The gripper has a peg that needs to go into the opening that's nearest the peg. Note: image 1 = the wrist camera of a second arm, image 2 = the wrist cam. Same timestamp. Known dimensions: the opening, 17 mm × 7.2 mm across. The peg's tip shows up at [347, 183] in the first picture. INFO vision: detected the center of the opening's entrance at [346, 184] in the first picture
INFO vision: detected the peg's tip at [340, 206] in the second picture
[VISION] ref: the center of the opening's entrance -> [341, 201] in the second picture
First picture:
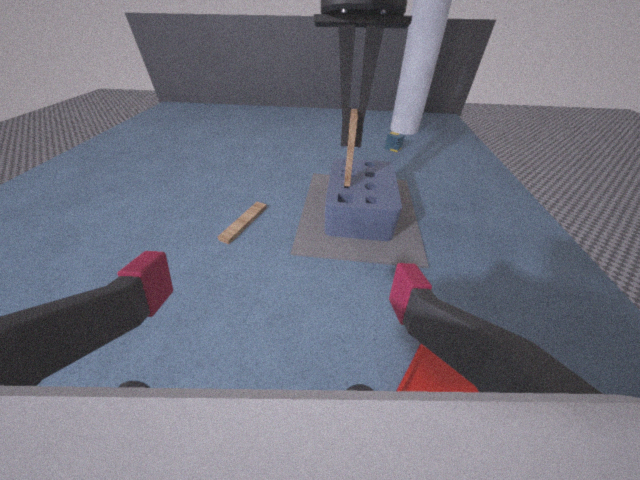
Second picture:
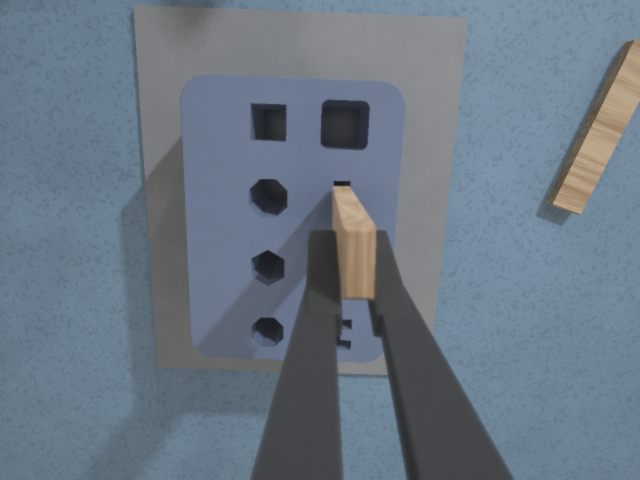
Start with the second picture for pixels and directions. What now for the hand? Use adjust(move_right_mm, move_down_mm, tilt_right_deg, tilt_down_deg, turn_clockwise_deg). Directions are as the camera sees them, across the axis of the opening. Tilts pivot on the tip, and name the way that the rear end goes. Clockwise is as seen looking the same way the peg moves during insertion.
adjust(0.2, -2.0, 0, 1, 2)
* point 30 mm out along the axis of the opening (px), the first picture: [348, 163]
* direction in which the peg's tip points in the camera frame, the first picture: [-0.01, 0.71, 0.70]
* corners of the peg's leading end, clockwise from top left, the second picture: [334, 188], [347, 188], [346, 223], [334, 223]
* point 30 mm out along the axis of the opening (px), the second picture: [345, 214]
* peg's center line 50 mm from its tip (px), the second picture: [348, 230]
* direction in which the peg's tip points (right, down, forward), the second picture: [0.00, -0.22, 0.97]
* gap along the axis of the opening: 1.3 mm
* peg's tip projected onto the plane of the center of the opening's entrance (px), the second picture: [340, 205]
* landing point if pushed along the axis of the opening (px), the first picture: [347, 184]
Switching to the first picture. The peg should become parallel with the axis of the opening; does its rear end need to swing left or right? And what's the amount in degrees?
0°
